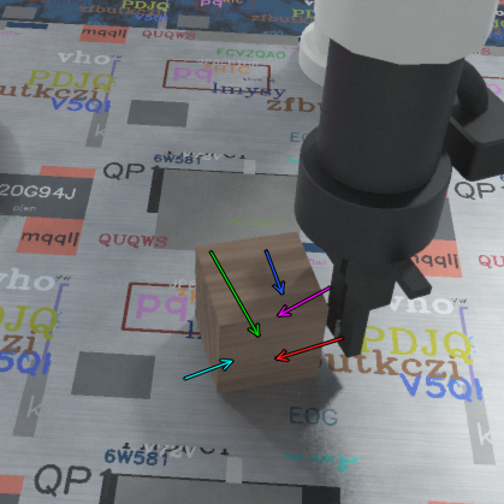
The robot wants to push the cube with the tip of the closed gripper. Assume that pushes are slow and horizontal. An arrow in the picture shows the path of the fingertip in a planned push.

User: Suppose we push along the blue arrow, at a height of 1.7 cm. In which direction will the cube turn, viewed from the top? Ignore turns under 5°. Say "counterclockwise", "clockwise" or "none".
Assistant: clockwise
